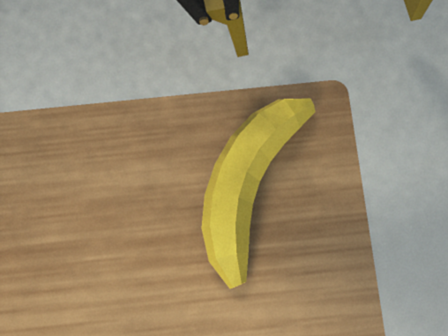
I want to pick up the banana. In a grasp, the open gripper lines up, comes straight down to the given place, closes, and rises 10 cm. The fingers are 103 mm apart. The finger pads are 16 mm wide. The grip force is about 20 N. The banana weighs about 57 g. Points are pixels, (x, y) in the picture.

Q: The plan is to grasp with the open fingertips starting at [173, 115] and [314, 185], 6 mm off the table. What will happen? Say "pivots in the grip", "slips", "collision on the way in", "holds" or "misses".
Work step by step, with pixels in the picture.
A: Way in: clear.
The fingers overlap it by 20 mm from their tips.
Width at the pads: 30 mm
Once gripped, the pads press on it head-on.
Weight: about 57 g
Center of mass: [246, 176], 17 mm horizontally from the middle of where it's gripped
The pads can hold that.
Answer: holds
